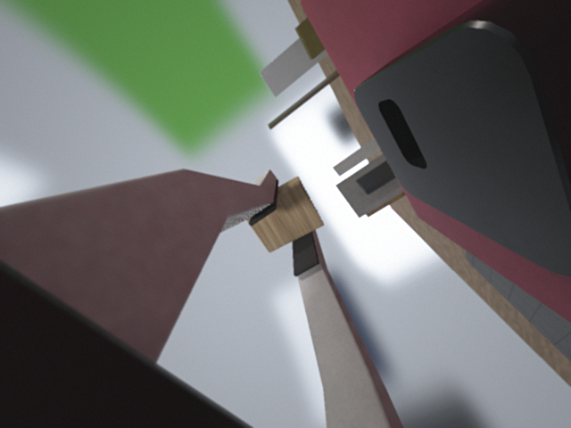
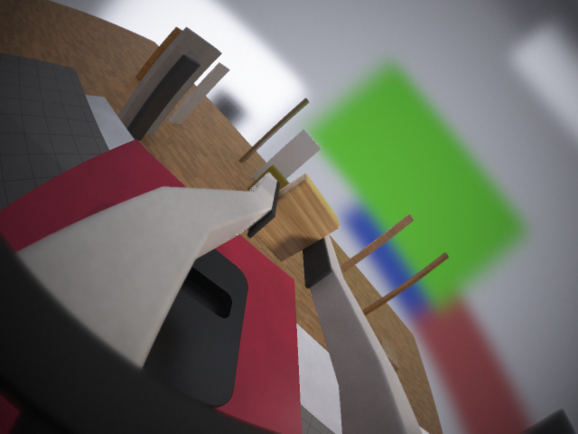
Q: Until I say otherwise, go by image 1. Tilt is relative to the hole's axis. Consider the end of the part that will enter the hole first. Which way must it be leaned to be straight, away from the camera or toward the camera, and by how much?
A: Toward the camera, 4°

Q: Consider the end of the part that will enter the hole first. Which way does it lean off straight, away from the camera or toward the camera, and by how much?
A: Away from the camera, 4°

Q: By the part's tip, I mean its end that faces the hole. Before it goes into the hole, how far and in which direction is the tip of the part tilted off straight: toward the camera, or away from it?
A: 4° away from the camera

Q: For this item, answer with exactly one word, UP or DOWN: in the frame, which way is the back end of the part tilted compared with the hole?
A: UP

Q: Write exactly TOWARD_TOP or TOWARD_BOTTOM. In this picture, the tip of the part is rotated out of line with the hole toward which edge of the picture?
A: TOWARD_BOTTOM

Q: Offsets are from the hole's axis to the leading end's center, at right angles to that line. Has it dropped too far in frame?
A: Yes

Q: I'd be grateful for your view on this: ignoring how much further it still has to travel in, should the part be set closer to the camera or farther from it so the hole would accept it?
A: closer

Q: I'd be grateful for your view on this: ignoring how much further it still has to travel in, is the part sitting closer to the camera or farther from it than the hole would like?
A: farther

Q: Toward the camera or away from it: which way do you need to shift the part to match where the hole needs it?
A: Toward
